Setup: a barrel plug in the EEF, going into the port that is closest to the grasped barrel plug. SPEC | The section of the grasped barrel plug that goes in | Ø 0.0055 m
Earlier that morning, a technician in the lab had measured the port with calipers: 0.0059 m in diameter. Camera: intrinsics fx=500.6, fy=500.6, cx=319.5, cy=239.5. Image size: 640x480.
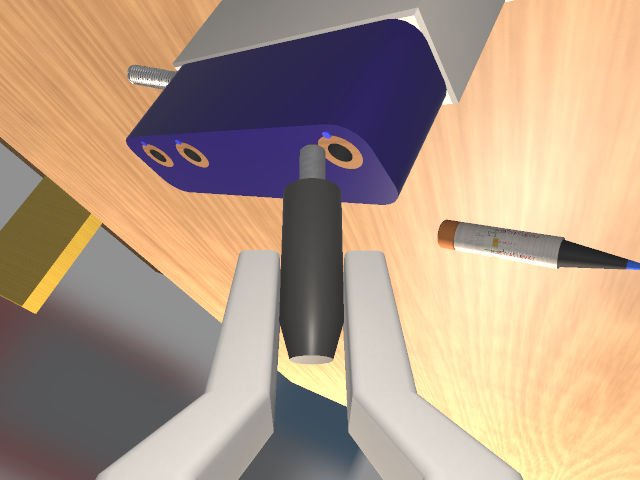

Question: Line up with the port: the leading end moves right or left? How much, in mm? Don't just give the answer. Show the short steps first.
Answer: Leading end at (312, 149), port at (340, 152)
Gap along the axis ≈ 2.3 mm
Pushed straight in, it lands at (317, 141)
Its miss has a component of 25.6 px left
Scale that way ≈ 4.63 px/mm
Offset = 25.6 / 4.63 = 5.5 mm
Answer: 5.5 mm right
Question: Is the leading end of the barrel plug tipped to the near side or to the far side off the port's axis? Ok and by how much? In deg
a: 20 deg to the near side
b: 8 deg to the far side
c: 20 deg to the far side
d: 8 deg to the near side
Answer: b
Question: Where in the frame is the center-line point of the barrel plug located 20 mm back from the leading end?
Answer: (312, 232)
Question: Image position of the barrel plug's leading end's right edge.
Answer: (321, 150)
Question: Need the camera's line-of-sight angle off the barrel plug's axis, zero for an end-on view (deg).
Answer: 55
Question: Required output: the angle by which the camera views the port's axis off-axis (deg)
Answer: 58
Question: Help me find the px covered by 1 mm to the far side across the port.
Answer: 2.5
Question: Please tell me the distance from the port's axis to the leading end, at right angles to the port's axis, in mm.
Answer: 5.6
